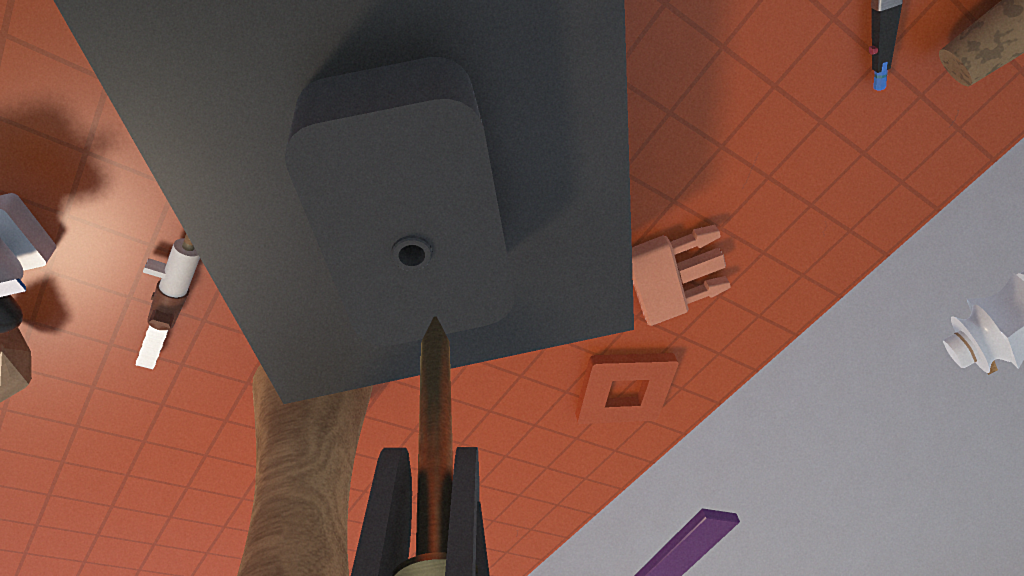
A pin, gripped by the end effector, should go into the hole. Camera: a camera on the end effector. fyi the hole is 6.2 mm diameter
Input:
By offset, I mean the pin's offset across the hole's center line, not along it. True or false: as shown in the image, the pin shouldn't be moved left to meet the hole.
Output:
False
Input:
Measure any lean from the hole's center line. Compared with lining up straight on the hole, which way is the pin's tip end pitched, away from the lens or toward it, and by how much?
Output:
Away from the lens, 4°
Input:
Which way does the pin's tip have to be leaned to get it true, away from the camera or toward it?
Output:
Toward
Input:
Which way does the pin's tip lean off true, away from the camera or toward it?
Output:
Away
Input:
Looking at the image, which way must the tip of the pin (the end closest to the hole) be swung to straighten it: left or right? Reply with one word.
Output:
left
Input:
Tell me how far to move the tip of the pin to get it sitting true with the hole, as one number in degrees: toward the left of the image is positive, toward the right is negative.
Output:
3°
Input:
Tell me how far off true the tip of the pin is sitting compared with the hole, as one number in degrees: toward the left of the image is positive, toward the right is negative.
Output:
-3°
